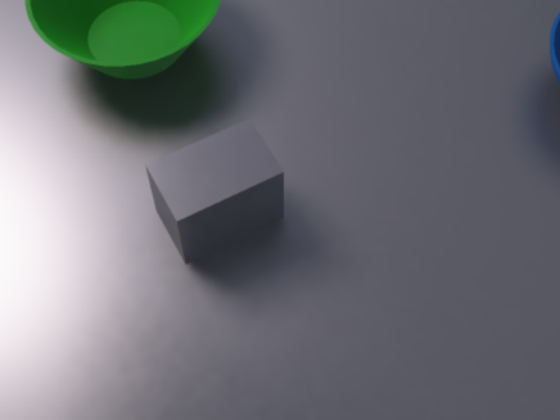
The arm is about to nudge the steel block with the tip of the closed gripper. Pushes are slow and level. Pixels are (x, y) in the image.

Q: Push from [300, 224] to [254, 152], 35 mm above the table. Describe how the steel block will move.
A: It slides, and turns counterclockwise by about 45° (seen from above).
